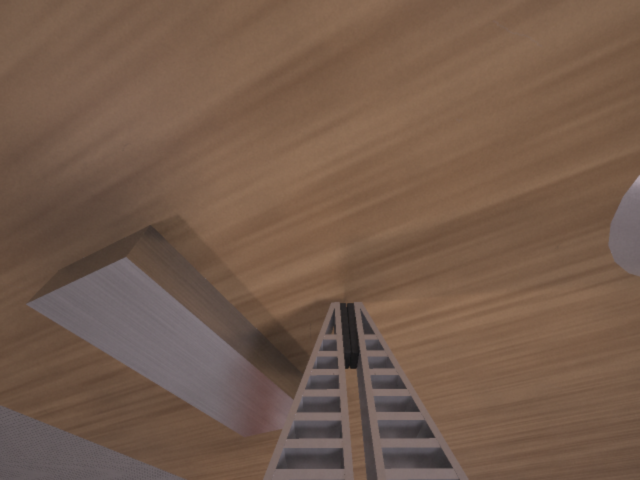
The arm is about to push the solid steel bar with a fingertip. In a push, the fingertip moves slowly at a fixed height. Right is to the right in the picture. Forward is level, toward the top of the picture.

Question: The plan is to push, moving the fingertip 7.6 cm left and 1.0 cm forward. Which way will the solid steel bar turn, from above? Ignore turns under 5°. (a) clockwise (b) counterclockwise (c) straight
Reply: b
